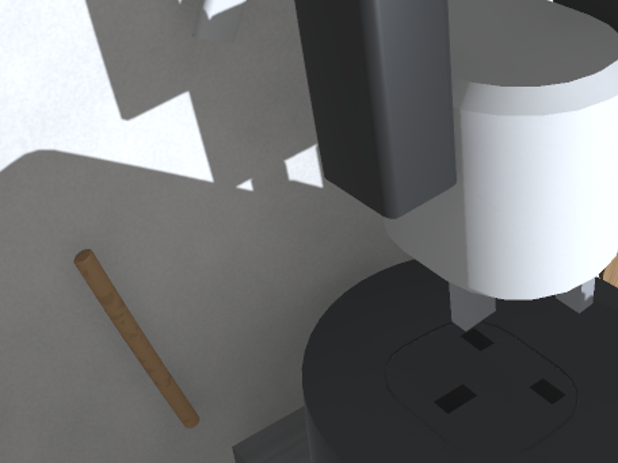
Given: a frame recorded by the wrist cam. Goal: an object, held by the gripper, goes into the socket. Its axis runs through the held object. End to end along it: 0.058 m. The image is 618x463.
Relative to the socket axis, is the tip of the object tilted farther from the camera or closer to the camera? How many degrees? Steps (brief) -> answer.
If it were straight, the object would be seen about 53° from end-on
It's seen about 46° from end-on
Its back end leans 53 - 46 = 7° closer to the camera, so its tip points farther from the camera
So: 7° farther

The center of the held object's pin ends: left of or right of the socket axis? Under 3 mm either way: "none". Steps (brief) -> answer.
Tip at (501, 298), socket at (480, 383)
Gap along the axis ≈ 21.7 mm
Pushed straight in, it lands at (491, 377)
Its miss has a component of 9.5 px right
Scale that way ≈ 4.6 px/mm
Offset = 9.5 / 4.6 = 2.1 mm
So: none

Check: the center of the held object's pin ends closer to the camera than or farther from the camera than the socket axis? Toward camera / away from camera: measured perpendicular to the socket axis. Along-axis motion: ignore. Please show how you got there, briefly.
Tip at (501, 298), socket at (480, 383)
Gap along the axis ≈ 21.7 mm
Pushed straight in, it lands at (491, 377)
Its miss has a component of 6.6 px farther from the camera
Scale that way ≈ 3.15 px/mm
Offset = 6.6 / 3.15 = 2.1 mm
So: Farther

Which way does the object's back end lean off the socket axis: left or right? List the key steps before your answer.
Tip at (501, 298)
50 mm back along its center line: (498, 73)
If it were straight, that would be at (532, 62)
The difference has a component of 31.0 px left
At about 6.2 px/mm, that's 31.0 / 6.2 = 5.0 mm
Its back end leans asin(5.0 / 50) = 6° that way, so its tip points right
So: Left
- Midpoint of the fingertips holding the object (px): (509, 119)
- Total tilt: 9°
